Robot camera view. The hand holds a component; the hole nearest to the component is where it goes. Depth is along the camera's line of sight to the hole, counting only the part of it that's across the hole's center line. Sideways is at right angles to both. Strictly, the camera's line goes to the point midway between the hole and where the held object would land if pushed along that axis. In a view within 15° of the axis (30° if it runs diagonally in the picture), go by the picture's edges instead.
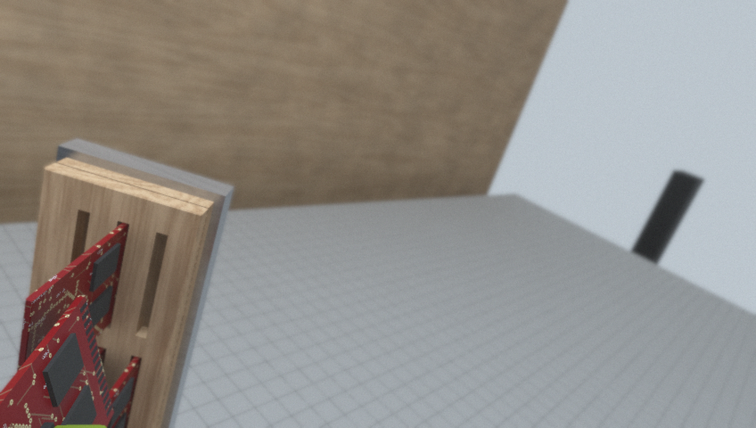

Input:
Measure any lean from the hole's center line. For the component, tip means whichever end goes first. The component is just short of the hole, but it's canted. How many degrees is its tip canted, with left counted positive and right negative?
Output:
+6°
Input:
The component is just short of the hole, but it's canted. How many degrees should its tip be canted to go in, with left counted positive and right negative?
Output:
-6°
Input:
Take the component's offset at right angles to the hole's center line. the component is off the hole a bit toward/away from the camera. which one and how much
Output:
away, 2.4 mm
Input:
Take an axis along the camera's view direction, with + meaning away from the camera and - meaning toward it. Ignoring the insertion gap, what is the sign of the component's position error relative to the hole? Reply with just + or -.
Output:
+
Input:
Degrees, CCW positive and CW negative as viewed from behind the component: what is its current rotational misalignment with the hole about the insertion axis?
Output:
19°
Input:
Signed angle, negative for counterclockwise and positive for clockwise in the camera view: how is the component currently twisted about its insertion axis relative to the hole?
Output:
-19°
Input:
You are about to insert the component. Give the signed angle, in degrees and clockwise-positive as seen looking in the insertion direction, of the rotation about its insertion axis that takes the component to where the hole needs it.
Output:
+19°
